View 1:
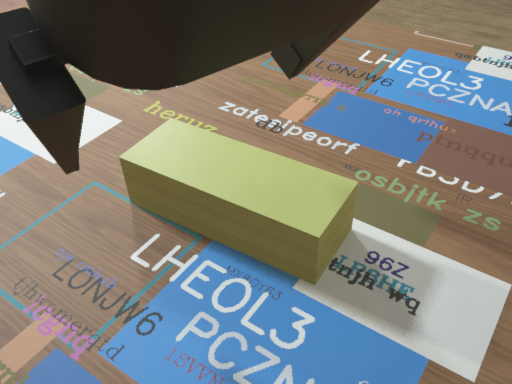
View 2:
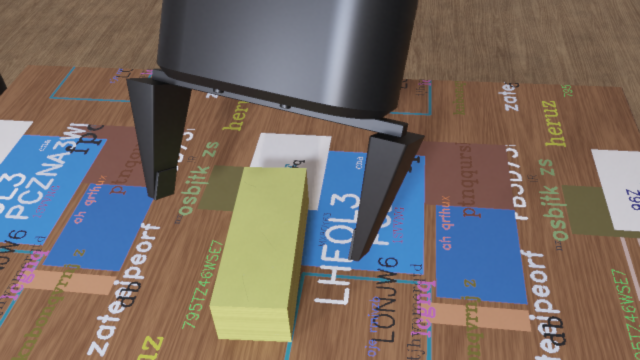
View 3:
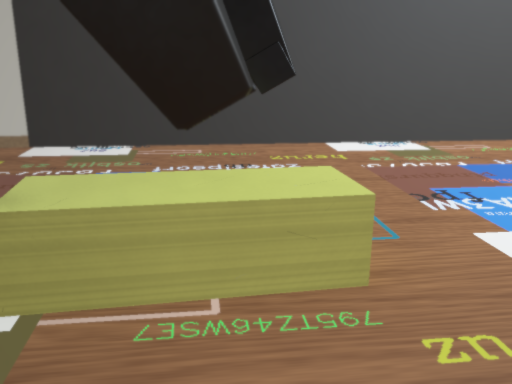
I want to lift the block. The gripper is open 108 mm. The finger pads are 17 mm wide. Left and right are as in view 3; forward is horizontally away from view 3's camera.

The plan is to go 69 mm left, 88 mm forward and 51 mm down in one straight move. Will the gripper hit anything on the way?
Yes.
